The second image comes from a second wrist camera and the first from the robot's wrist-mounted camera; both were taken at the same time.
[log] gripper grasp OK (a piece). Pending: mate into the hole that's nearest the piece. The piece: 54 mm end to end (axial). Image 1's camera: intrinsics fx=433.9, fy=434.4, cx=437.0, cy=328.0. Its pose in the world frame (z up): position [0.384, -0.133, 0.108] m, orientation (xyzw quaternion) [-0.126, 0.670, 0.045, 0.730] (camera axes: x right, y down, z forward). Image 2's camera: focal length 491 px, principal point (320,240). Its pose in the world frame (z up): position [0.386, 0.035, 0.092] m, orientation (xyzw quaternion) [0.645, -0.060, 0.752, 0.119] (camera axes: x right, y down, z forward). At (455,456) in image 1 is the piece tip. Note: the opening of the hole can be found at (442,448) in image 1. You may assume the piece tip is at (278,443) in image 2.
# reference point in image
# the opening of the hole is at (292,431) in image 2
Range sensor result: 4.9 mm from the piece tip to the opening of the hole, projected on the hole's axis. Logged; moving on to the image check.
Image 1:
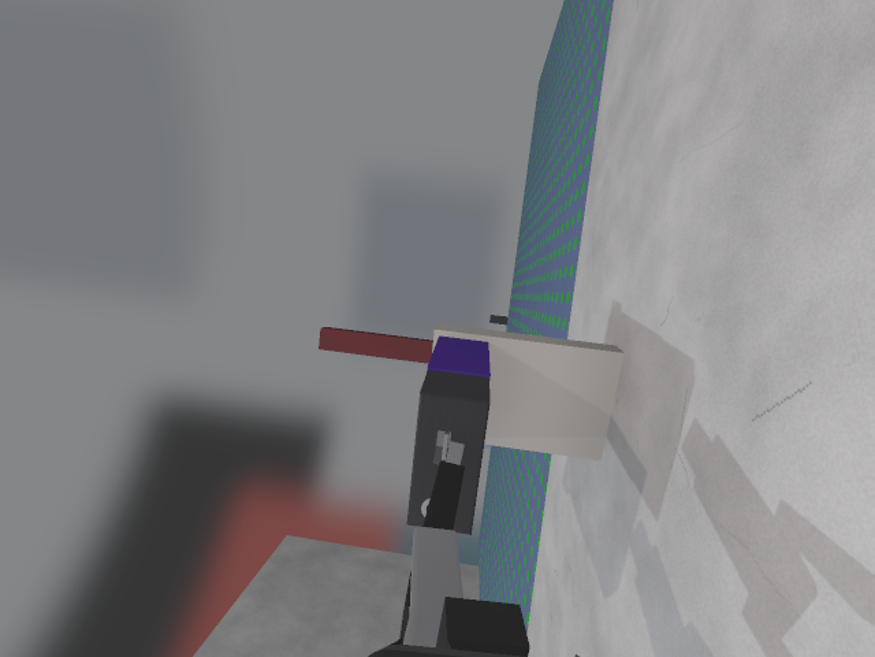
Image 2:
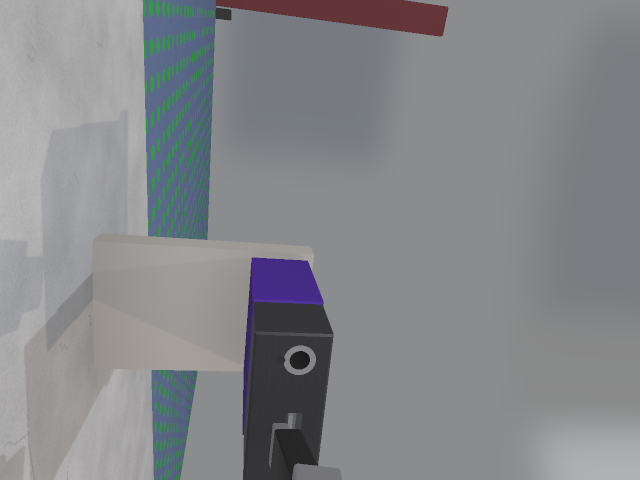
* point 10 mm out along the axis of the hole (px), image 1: (439,464)
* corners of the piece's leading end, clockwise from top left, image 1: (450,440), (464,443), (459,471), (446,467)
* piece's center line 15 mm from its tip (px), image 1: (447,492)
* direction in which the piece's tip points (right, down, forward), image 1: [0.19, -0.45, 0.87]
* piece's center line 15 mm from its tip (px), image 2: (286,467)
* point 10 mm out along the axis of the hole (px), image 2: (295,453)
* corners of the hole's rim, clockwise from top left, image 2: (286,413), (302,413), (298,448), (282,448)
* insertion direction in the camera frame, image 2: [-0.14, -0.26, 0.96]
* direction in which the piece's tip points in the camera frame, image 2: [-0.23, -0.02, 0.97]
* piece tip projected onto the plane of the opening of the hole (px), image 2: (277,432)
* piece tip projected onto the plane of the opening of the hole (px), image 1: (455,448)

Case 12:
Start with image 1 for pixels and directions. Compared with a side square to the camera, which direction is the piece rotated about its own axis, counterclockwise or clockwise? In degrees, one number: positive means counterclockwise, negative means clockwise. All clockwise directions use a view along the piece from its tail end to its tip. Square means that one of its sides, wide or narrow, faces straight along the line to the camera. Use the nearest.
2

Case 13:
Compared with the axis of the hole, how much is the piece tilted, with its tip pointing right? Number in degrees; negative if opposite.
4

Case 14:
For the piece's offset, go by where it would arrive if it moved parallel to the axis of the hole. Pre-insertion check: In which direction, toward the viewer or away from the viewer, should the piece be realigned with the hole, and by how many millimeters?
Away from the viewer, 1 mm

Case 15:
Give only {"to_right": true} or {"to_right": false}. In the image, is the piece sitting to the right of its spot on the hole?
{"to_right": true}

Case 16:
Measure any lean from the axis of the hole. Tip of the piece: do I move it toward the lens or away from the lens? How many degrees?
Away from the lens, 14°
